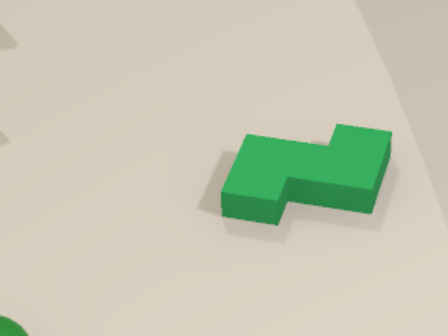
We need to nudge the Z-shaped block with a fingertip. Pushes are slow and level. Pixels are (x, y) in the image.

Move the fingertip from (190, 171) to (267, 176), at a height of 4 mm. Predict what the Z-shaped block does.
It slides along with almost no turn.
